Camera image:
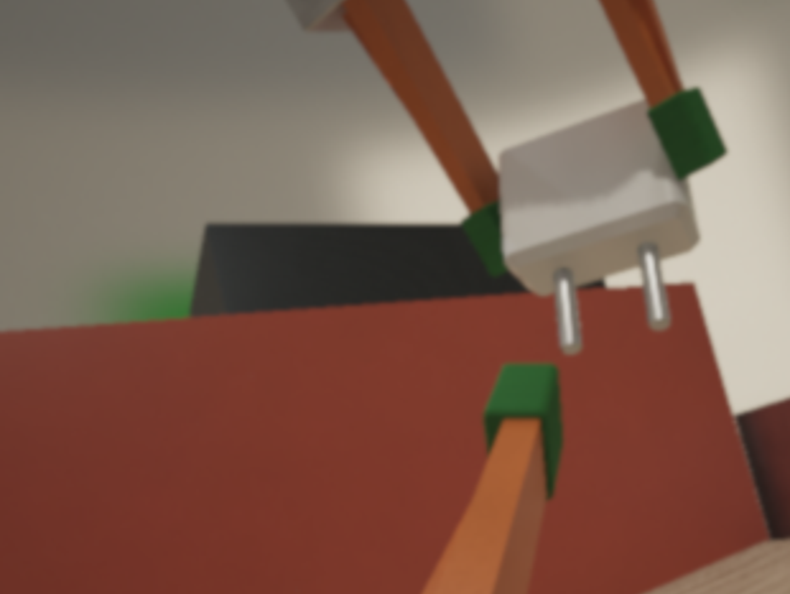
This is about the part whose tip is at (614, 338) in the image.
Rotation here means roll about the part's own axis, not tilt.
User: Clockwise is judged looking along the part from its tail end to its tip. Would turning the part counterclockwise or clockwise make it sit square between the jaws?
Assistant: clockwise

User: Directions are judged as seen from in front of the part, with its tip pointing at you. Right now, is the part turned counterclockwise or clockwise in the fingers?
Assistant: clockwise

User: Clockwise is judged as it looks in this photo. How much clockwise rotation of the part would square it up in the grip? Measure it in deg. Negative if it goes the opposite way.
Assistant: -15

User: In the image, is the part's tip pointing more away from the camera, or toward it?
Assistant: toward

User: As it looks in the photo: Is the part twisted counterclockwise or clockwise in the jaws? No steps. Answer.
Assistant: clockwise
